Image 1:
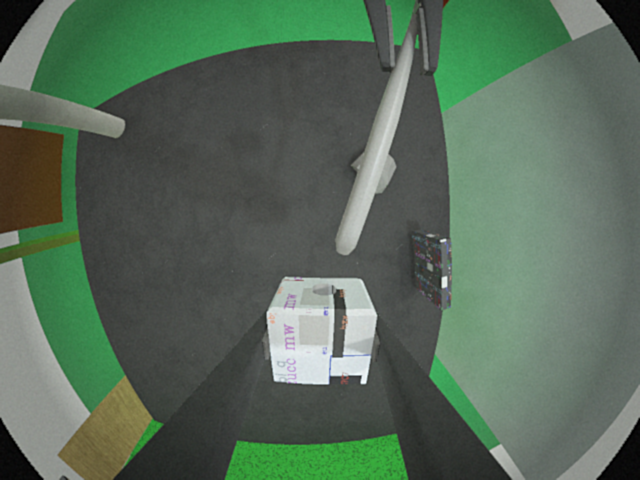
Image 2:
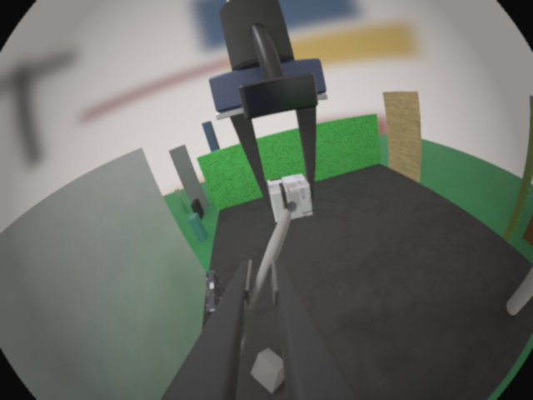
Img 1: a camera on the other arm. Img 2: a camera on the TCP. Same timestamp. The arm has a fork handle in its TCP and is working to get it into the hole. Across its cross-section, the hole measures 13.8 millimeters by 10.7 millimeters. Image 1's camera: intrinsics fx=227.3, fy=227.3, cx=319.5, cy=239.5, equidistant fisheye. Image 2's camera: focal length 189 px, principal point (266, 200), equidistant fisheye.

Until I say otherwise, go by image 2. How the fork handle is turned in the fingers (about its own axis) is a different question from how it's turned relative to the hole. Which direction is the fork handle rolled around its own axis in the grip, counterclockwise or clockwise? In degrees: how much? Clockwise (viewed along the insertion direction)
counterclockwise, 11°
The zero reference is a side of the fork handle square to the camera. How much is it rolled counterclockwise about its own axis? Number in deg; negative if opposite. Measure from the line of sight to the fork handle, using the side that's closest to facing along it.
+25
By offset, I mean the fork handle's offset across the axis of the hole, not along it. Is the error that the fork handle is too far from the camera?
No
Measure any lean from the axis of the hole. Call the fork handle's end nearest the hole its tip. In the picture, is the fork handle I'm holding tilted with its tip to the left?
No
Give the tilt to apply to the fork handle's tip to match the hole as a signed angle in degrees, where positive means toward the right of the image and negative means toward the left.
-15°
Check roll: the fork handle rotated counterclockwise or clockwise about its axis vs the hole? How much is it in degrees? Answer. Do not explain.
clockwise, 2°
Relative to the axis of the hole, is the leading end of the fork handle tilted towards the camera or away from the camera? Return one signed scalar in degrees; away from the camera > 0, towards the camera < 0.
+9
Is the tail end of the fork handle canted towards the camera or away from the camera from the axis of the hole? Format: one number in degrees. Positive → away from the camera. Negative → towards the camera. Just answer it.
-9
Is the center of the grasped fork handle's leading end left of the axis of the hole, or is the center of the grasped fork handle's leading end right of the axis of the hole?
left
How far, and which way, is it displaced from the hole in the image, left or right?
6.4 mm left
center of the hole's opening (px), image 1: (324, 289)
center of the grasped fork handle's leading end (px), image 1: (342, 251)
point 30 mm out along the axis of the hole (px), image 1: (325, 223)
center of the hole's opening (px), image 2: (292, 207)
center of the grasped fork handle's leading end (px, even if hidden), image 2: (287, 213)
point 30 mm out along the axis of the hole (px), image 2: (297, 221)
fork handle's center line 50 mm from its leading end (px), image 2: (276, 242)
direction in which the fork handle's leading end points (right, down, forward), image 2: [0.25, -0.35, 0.90]
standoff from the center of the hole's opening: 19.0 mm
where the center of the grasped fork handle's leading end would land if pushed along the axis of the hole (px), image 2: (284, 204)
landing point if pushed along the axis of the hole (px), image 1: (340, 293)
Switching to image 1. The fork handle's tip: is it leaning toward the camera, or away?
away
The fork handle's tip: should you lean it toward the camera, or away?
toward
